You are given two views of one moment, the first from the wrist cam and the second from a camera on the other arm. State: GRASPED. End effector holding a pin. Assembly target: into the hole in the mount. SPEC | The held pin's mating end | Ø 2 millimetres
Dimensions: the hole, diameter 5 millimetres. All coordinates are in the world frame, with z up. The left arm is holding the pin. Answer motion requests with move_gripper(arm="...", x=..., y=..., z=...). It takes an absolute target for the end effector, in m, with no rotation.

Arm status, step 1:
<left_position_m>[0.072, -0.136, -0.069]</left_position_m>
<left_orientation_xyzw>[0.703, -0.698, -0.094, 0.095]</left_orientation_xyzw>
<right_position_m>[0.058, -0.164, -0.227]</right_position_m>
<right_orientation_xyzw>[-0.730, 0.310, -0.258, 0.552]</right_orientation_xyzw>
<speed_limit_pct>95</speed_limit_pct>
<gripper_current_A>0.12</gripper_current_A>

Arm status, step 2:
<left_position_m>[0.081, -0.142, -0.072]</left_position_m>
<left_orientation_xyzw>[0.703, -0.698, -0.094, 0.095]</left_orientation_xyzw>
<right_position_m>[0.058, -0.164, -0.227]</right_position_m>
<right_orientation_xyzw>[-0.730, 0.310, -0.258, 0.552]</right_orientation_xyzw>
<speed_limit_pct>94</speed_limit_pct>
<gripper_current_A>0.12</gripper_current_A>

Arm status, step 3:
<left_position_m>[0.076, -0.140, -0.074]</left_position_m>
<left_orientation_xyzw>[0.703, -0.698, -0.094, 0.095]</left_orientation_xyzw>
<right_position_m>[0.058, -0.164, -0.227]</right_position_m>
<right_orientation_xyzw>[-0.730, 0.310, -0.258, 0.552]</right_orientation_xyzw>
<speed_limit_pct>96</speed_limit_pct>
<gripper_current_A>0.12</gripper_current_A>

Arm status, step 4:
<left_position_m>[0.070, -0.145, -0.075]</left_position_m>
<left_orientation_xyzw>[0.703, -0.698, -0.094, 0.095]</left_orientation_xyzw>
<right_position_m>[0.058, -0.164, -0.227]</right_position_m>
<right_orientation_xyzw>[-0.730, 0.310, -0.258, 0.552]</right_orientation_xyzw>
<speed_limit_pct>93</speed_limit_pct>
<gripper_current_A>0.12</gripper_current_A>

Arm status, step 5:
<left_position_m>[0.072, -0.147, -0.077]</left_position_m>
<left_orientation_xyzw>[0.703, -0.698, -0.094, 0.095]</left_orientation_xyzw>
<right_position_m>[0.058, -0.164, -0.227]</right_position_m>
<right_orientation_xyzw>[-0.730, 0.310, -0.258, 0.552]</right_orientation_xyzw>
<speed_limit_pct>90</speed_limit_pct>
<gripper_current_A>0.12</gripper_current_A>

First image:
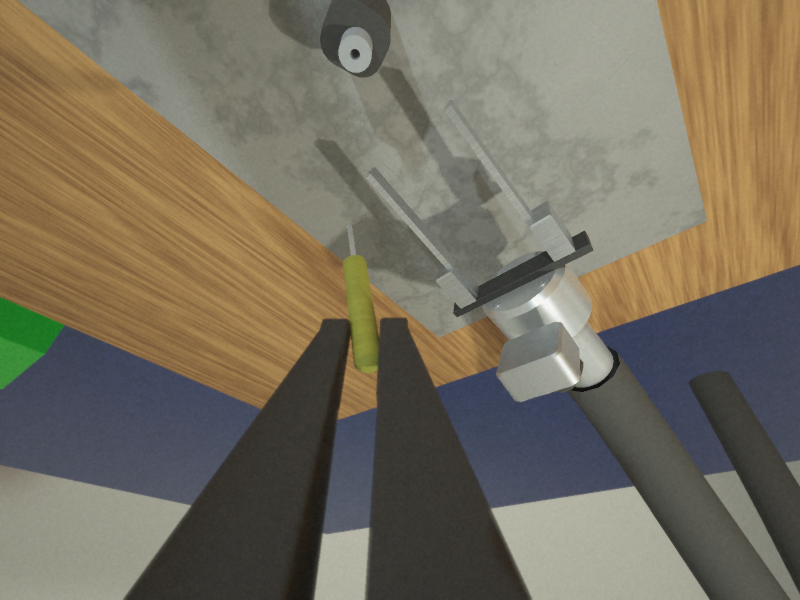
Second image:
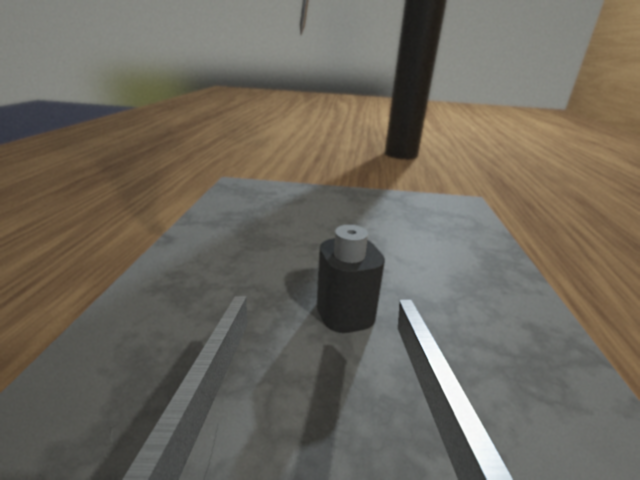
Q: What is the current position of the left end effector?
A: [0.072, -0.147, -0.077]
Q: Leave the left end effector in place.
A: move_gripper(arm="left", x=0.072, y=-0.147, z=-0.077)
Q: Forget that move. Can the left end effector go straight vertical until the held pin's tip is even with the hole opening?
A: move_gripper(arm="left", x=0.072, y=-0.147, z=-0.162)
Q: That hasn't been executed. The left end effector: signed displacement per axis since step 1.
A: [0.000, -0.011, -0.008]
